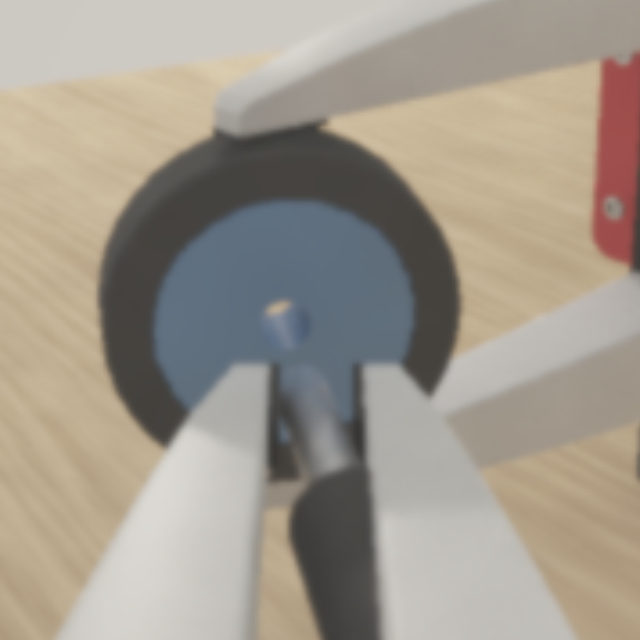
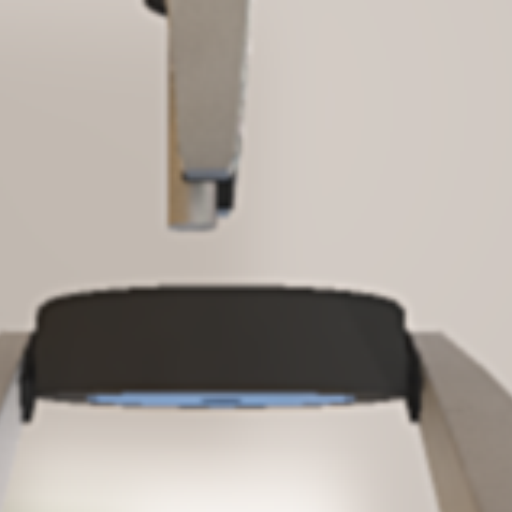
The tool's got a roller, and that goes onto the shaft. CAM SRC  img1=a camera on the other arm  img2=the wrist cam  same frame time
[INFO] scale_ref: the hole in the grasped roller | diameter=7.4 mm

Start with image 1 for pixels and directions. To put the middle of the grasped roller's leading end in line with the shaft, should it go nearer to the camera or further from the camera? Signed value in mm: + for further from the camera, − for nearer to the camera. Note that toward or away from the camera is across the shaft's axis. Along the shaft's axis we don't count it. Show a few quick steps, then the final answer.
Image 1: leading end at (285, 325), shaft at (299, 389)
Image 2: leading end at (220, 309), shaft at (191, 227)
Let g be the gap along the axis, d the offset away from image 1's camera, and s the offset to the right in image 1
s ≈ 1.4 mm
In image 1 it looks 9.1 mm out along the axis: 0.47 g - 0.88 d + 0.01 s = 9.1
In image 2 it looks 11.6 mm out along the axis: 0.98 g - 0.06 d - 0.17 s = 11.6
Solving: g = 11.8 mm, d = -4.0 mm
Answer: 4.0
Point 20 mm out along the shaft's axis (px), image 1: (276, 329)
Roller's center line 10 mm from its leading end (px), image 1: (274, 298)
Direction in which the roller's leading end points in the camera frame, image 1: [0.18, 0.28, -0.94]
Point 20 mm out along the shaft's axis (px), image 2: (191, 366)
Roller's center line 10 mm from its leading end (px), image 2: (220, 379)
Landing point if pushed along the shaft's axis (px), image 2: (220, 227)
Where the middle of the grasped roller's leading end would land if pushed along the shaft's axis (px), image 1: (299, 361)
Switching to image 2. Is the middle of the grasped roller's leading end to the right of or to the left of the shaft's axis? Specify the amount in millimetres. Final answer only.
Right, 4.2 mm
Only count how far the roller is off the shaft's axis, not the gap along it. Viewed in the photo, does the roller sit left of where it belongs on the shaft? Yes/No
No
